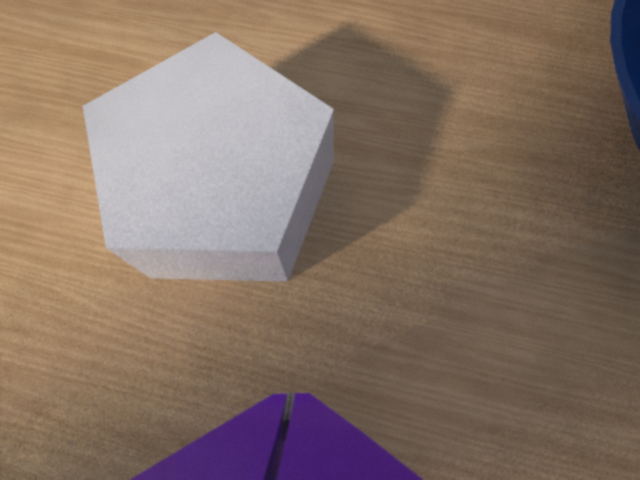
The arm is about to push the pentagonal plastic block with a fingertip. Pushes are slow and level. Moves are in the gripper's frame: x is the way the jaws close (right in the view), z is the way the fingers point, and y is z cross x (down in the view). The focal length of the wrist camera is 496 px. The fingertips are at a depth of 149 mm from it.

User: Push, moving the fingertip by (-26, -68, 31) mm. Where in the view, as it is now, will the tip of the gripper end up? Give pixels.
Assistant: (215, 179)

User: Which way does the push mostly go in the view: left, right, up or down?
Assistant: up

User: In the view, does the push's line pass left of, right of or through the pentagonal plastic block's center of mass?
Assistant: Through it

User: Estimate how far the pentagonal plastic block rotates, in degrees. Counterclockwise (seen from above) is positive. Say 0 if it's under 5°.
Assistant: 0
